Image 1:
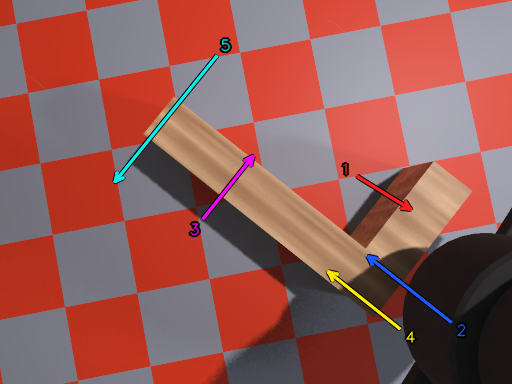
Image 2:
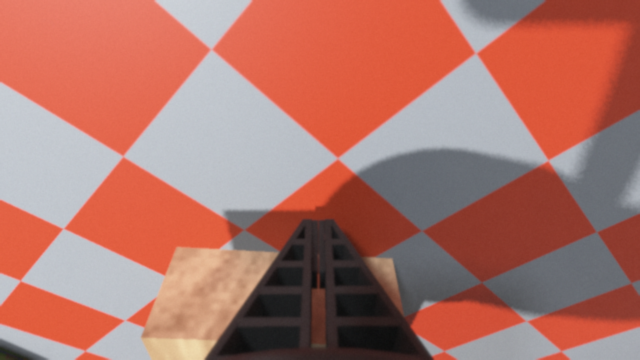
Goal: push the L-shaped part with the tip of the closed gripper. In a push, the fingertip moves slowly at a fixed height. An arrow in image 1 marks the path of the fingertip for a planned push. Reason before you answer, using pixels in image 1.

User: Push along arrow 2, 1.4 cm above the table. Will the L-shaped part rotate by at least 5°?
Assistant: Center of mass: [307, 209]
Path: [450, 321] to [368, 256]
The line of the push goes through the center of mass.
That leaves almost no lever to turn it.
Answer: No
